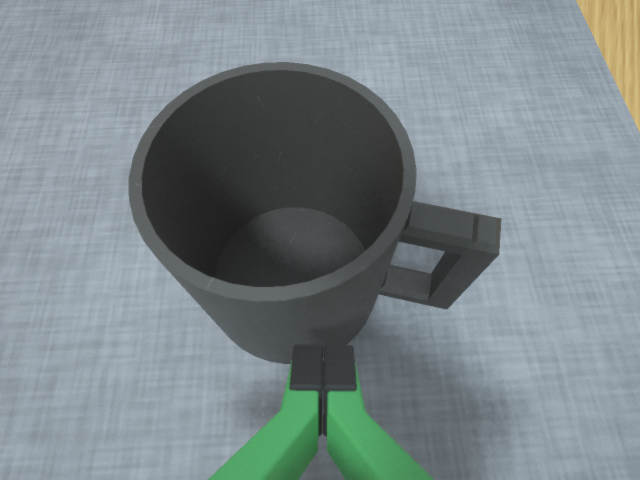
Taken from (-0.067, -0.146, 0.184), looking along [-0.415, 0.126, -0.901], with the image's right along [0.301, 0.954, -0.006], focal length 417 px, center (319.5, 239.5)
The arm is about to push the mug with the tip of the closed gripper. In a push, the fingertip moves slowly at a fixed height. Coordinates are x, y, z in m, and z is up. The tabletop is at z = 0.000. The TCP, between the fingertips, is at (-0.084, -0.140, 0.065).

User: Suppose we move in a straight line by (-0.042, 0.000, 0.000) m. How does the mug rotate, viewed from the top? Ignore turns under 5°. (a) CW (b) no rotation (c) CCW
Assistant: a
